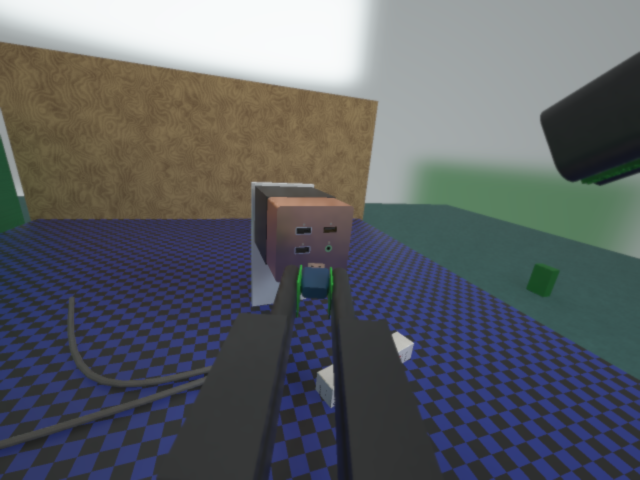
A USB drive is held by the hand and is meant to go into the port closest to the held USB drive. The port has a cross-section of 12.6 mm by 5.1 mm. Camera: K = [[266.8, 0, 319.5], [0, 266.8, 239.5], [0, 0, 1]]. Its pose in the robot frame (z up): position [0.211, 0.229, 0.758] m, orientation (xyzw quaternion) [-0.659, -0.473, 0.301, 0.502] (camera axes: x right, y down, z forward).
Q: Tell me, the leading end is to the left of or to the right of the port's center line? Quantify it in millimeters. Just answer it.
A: right, 0.6 mm

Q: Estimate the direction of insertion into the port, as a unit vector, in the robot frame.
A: [-1.00, 0.00, 0.00]

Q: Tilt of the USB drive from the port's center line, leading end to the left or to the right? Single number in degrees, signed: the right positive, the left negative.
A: 22

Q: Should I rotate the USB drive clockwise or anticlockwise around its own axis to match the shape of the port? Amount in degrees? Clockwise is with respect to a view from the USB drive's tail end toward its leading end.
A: clockwise, 1°

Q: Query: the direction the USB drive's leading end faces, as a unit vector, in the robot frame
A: [-0.92, 0.38, 0.02]

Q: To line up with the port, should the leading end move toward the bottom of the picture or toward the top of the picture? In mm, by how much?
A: up, 1.2 mm
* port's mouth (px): (302, 250)
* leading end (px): (316, 265)
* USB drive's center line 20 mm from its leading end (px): (315, 278)
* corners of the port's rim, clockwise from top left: (295, 247), (309, 246), (309, 252), (295, 253)
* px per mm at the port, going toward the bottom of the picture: 1.1
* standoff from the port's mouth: 30.3 mm
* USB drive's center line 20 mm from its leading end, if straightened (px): (326, 277)
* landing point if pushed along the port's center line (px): (303, 251)
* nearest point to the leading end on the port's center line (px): (315, 264)
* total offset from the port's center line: 1.4 mm
